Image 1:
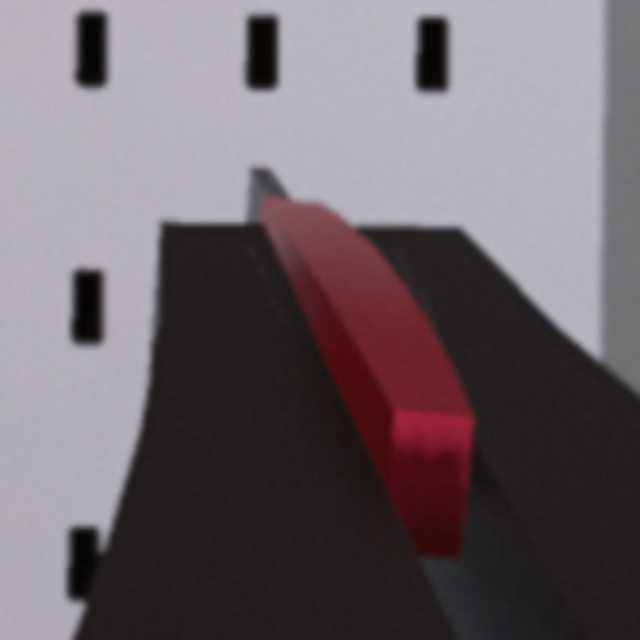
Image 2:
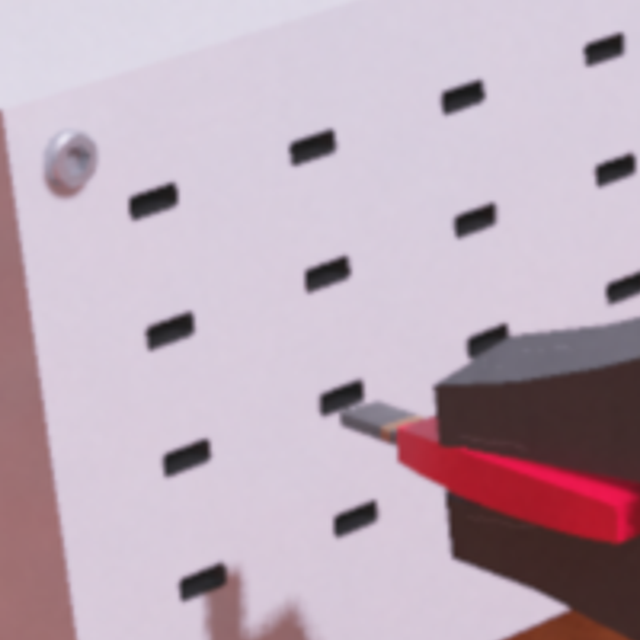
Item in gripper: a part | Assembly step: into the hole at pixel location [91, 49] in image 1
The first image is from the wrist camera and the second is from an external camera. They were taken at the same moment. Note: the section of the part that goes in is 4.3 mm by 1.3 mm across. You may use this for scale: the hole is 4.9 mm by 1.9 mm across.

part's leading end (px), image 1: (257, 203)
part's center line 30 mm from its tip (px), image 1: (401, 442)
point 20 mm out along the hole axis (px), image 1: (144, 136)
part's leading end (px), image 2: (358, 413)
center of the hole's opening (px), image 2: (186, 457)
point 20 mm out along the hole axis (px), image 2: (338, 506)
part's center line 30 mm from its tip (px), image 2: (609, 503)
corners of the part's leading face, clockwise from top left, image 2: (338, 412), (378, 399), (378, 414), (339, 426)
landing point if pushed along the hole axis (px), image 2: (214, 370)
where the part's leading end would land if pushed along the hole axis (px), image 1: (190, 111)
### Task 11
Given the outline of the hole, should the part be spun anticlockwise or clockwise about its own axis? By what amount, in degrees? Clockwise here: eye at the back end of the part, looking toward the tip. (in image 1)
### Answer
anticlockwise, 4°
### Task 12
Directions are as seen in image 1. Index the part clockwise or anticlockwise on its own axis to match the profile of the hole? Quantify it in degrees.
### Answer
anticlockwise, 4°
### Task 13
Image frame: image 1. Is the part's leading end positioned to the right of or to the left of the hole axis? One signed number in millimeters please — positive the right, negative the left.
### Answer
6.7
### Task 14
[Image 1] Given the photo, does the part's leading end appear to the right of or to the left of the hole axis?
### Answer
right
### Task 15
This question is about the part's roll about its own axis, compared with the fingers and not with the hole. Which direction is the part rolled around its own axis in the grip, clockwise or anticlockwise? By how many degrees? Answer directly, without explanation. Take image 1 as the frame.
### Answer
clockwise, 4°
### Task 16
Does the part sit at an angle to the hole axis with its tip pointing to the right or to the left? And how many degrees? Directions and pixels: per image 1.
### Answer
right, 2°
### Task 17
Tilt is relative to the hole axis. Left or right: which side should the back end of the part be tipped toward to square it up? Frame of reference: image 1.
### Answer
Right
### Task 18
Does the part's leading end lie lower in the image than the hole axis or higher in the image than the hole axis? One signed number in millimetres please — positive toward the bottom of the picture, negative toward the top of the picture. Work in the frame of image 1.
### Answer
4.1
